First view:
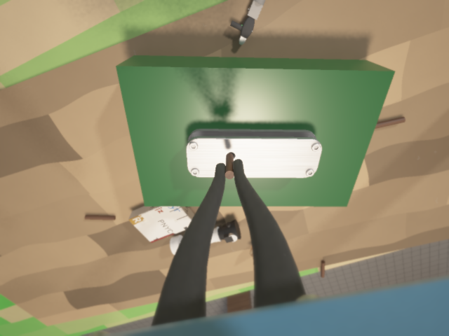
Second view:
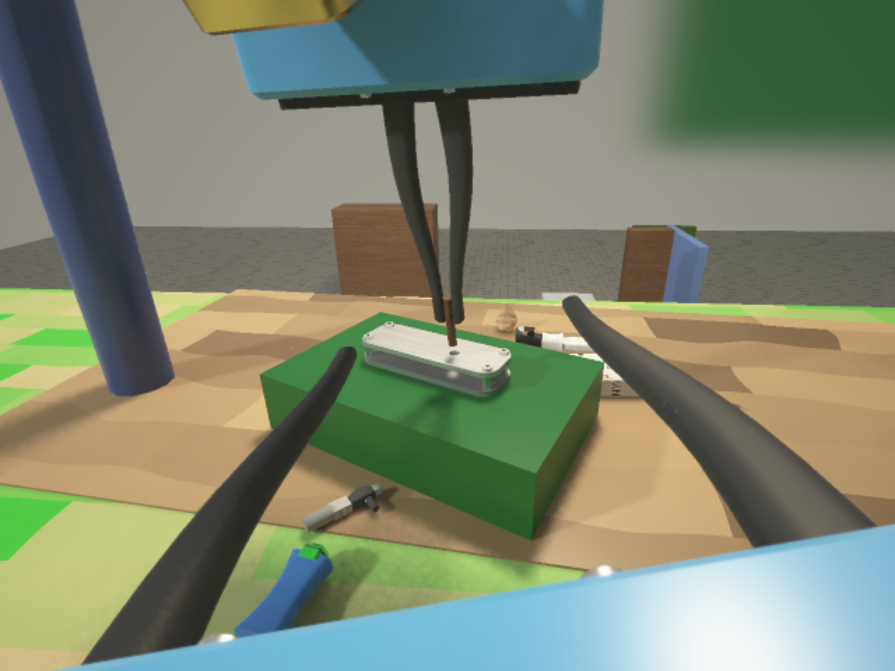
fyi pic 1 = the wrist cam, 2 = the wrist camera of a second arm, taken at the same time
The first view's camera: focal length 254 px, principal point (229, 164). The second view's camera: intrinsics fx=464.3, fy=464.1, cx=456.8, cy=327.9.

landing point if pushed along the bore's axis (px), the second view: (453, 356)
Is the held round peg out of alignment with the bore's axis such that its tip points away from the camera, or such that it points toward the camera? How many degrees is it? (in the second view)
away, 10°
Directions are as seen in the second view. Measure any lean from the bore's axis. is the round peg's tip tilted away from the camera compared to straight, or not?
yes
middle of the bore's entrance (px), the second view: (454, 352)
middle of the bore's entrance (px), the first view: (231, 155)
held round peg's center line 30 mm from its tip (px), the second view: (447, 299)
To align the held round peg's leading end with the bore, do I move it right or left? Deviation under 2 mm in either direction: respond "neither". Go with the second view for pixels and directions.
neither
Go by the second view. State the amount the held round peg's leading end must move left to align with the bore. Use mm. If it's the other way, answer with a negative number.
-0.9
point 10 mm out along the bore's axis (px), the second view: (454, 337)
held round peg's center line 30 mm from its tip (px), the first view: (229, 174)
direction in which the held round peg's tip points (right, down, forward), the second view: [0.09, 0.82, 0.56]
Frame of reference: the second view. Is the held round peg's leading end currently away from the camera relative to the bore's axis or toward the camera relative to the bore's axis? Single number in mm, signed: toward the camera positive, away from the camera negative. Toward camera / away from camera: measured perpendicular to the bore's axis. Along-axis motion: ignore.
4.0
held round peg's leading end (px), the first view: (229, 156)
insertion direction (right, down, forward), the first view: [-0.02, -0.53, 0.84]
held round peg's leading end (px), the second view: (452, 344)
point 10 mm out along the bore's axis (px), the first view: (231, 163)
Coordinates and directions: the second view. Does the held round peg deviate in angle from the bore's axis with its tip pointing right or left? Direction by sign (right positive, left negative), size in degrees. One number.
4
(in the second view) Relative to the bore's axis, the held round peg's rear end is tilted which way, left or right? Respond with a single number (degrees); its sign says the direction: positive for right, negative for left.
-4
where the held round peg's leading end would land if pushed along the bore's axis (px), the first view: (229, 151)
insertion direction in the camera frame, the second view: [0.01, 0.91, 0.40]
